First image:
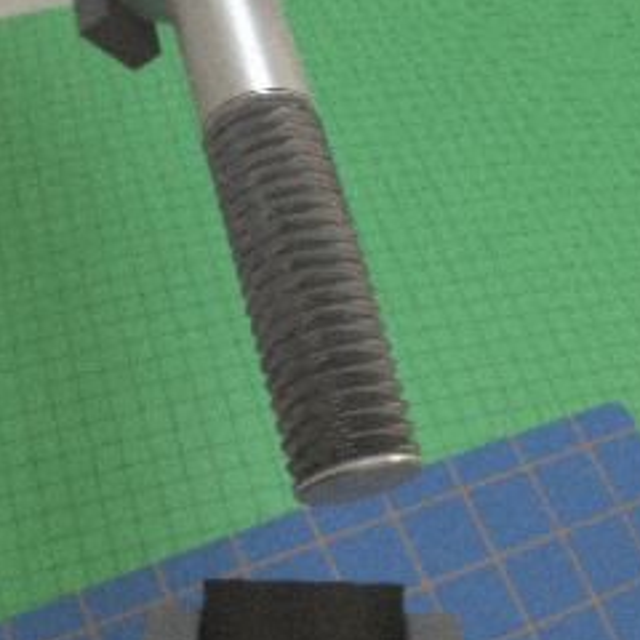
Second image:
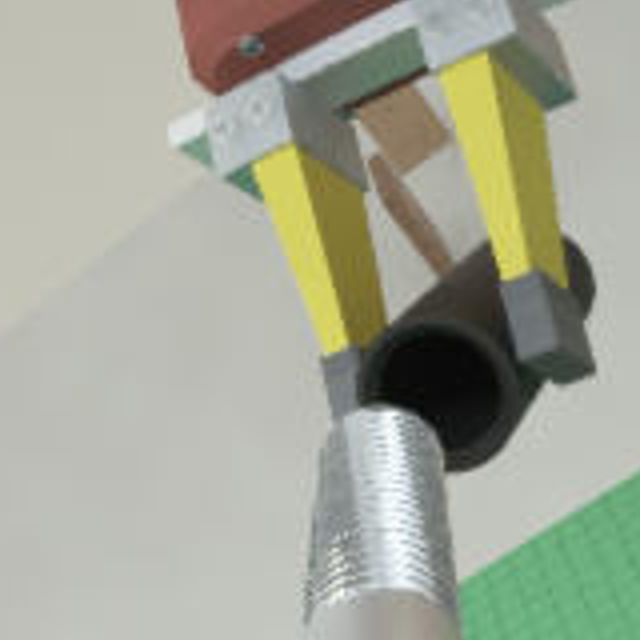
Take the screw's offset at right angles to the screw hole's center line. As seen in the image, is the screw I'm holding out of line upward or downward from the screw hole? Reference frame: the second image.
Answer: downward

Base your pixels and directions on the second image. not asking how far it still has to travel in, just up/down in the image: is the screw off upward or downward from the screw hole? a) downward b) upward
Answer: a

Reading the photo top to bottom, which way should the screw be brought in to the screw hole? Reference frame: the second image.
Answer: Toward the top

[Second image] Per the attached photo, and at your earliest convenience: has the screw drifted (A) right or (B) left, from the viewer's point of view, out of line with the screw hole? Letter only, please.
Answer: B

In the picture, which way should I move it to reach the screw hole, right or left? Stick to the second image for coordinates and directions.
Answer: right

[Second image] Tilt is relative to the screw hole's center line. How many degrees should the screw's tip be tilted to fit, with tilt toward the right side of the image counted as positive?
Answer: 17.0°
